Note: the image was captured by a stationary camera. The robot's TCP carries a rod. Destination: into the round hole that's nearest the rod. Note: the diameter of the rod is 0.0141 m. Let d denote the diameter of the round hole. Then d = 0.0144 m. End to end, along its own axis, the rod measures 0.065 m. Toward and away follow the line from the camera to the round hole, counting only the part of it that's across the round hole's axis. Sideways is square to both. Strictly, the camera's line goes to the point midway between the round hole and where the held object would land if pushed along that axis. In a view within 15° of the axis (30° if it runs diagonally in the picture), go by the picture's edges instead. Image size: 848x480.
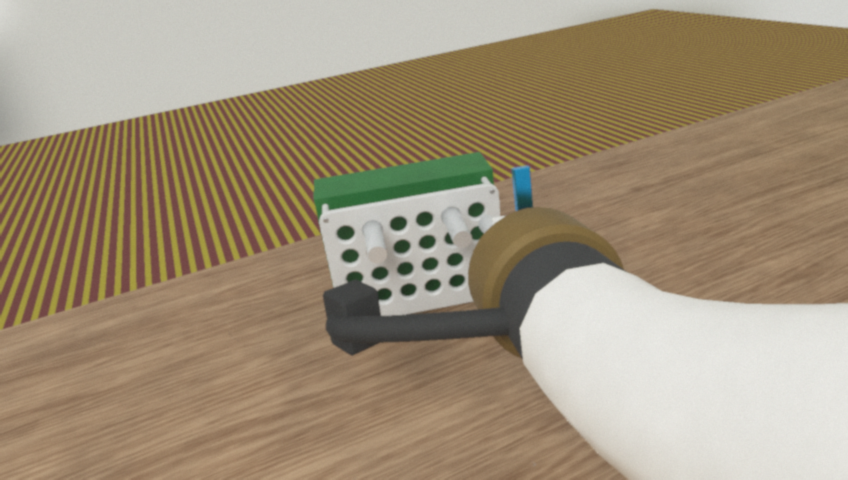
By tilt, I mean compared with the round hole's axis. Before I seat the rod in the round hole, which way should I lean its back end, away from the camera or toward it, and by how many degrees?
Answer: Away from the camera, by 10 degrees.
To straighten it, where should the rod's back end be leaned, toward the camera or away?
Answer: It should be leaned away from the camera.
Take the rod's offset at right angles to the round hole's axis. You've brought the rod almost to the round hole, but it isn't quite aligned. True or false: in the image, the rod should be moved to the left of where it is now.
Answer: True
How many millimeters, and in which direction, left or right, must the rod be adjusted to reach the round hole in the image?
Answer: 2.4 mm, left
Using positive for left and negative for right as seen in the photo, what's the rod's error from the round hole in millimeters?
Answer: -2.4 mm
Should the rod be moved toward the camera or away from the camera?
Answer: toward the camera
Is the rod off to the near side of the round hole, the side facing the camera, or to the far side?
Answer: far
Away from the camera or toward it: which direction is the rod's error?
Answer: Away from the camera.
